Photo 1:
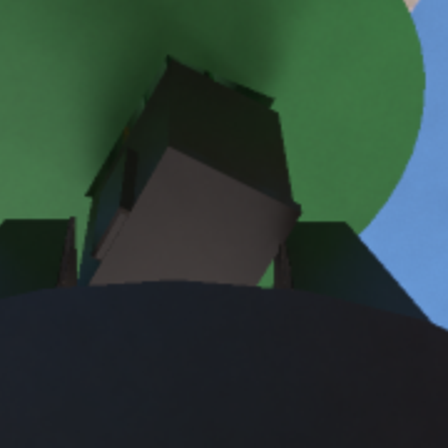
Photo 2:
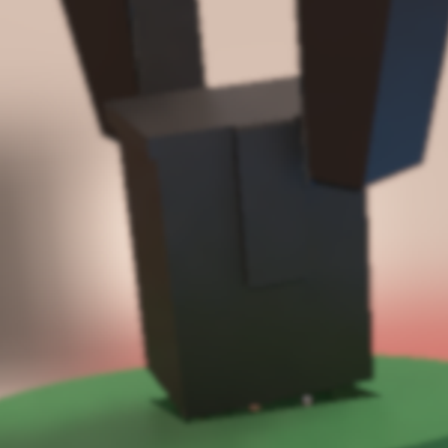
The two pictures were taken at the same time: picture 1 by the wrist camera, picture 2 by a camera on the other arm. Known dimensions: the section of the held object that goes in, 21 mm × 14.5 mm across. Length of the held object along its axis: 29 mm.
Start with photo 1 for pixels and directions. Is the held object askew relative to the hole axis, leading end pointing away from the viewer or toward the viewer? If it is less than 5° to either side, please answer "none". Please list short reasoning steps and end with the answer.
Leading end at [184, 156]
20 mm back along its center line: [182, 230]
If it were straight, that would be at [213, 257]
The difference has a component of 31.1 px toward the viewer
At about 7.39 px/mm, that's 31.1 / 7.39 = 4.2 mm
Its rear end leans asin(4.2 / 20) = 12° that way, so its leading end points away from the viewer
So: away
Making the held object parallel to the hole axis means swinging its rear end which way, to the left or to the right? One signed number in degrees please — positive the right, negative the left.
7
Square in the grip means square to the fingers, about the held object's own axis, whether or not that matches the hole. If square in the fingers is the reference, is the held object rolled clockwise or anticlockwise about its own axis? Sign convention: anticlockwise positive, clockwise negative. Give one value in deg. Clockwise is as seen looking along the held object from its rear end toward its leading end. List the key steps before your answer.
Across its leading end, its midline runs from [130, 130] to [236, 182]
Square in the fingers, that would run from [124, 155] to [243, 157]
So it's rolled about 28° clockwise
So: -28
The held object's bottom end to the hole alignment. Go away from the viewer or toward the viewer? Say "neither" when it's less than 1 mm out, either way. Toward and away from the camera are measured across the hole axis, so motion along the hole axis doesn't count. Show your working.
Photo 1: leading end at [184, 156], hole at [179, 147]
Photo 2: leading end at [258, 375], hole at [262, 397]
Let g be the gap along the axis, d the offset away from photo 1's camera, and s the offset to the right in photo 1
s ≈ 0.2 mm
In photo 1 it looks 1.2 mm out along the axis: 0.56 g + 0.83 d = 1.2
In photo 2 it looks 2.4 mm out along the axis: 0.98 g + 0.17 d + 0.09 s = 2.4
Solving: g = 2.5 mm, d = -0.2 mm
So: neither
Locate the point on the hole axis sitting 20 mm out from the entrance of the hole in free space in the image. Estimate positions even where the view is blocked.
[208, 245]
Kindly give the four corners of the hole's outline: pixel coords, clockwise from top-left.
[167, 54], [275, 99], [190, 233], [84, 195]
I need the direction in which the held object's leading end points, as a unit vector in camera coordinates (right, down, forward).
[0.00, -0.31, 0.95]
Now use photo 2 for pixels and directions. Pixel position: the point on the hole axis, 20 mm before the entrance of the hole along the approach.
[247, 208]
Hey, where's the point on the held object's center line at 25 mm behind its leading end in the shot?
[240, 143]
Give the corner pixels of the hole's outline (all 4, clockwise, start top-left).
[147, 399], [330, 375], [383, 396], [186, 423]
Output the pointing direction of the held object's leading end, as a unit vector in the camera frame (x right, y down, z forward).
[0.04, 0.85, 0.52]
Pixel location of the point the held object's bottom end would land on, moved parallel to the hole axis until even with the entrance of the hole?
[260, 398]
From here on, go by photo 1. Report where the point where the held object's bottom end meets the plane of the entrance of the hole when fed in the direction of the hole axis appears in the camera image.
[180, 145]
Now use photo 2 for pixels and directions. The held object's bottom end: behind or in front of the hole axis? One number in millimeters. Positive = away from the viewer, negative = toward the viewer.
-0.1
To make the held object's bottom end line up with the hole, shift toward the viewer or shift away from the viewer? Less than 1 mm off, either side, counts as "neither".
neither
